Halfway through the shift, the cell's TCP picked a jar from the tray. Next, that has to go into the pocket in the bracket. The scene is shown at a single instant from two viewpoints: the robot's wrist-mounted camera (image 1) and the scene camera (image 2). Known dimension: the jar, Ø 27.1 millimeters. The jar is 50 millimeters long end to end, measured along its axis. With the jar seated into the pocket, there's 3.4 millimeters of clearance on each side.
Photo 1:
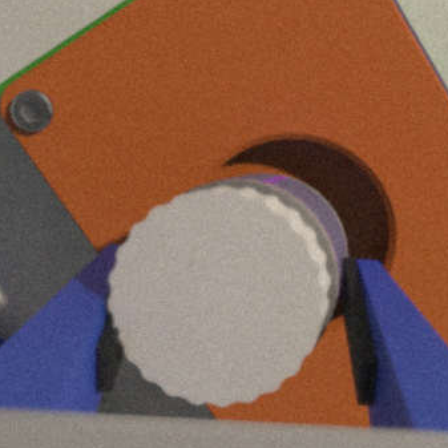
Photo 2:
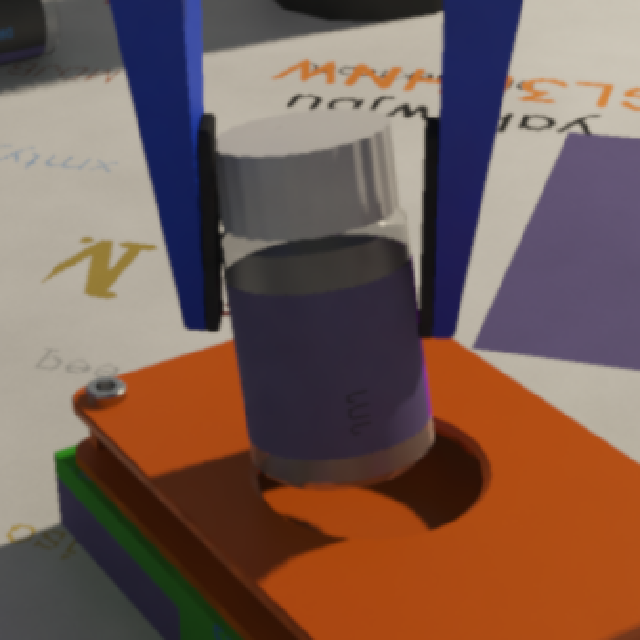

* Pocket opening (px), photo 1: (290, 239)
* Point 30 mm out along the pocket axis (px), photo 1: (293, 292)
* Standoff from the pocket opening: 3.3 mm
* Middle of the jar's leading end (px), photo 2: (343, 456)
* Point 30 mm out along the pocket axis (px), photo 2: (369, 291)
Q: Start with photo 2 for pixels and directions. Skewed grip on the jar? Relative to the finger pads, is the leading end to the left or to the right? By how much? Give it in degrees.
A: Right, 8°
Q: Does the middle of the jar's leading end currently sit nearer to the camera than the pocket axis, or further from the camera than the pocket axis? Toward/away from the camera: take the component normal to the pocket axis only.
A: Nearer
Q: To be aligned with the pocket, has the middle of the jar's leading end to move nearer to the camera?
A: No
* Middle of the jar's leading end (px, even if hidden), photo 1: (267, 254)
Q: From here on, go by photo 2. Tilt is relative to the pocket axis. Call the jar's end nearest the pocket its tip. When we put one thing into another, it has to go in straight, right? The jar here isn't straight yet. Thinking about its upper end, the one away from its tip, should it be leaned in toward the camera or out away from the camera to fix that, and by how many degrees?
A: In toward the camera, 9 degrees.
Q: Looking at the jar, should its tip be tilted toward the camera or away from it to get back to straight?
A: away
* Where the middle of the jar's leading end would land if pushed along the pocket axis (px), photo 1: (267, 249)
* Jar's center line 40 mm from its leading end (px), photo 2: (308, 199)
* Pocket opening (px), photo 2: (369, 468)
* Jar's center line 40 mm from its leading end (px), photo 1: (228, 287)
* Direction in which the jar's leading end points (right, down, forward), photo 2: [0.15, 0.95, 0.28]
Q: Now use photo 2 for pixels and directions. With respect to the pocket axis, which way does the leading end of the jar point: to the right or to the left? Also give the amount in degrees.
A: Right, 7°
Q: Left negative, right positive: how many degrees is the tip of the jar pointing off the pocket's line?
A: 7°
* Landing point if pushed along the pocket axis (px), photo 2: (344, 475)
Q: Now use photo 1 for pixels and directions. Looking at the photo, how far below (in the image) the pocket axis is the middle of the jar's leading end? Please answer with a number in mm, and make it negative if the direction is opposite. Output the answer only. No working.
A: 1.7
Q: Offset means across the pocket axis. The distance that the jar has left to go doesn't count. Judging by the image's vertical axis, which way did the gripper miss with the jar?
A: Down
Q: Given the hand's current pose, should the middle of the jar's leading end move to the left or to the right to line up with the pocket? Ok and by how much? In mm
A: Right, 3.9 mm
